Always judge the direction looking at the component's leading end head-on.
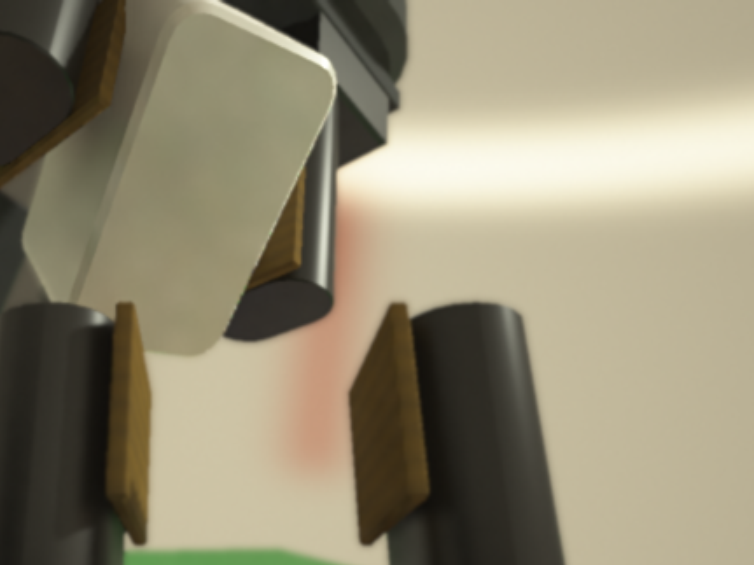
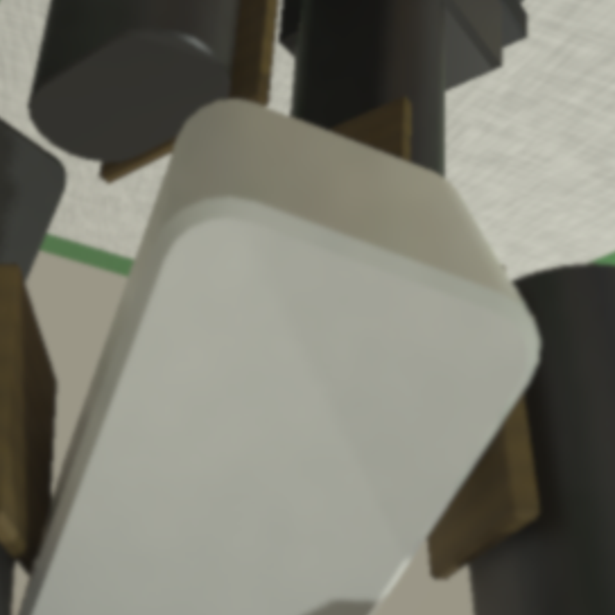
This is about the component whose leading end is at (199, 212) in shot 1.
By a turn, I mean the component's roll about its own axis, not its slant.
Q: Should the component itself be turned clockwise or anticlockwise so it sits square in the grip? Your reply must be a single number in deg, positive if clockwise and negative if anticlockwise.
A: 20
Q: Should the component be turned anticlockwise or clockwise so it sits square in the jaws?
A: clockwise
